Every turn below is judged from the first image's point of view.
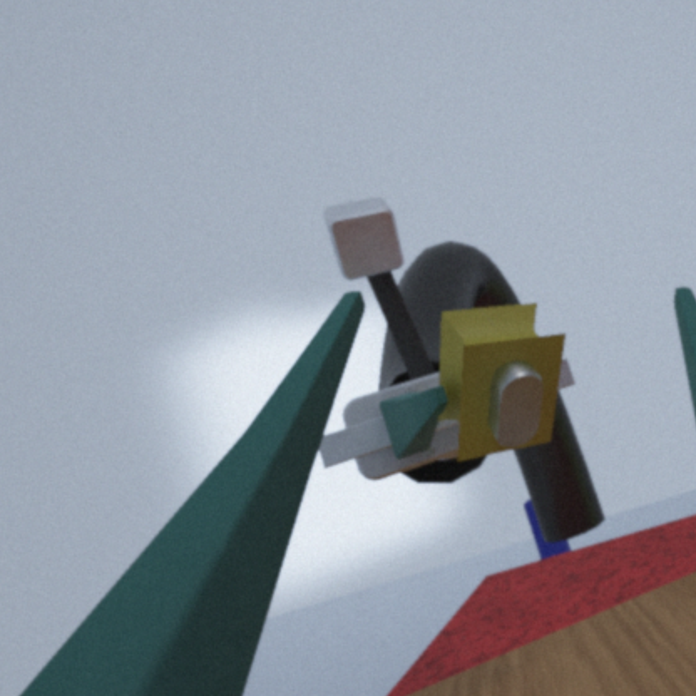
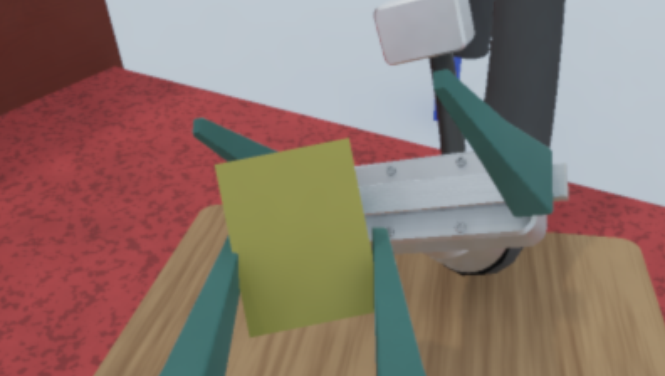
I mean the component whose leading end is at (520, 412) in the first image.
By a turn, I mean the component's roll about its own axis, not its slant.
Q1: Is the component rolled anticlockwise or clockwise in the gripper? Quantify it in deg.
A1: clockwise, 10.7°

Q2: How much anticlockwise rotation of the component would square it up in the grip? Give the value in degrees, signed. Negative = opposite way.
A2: 10.7
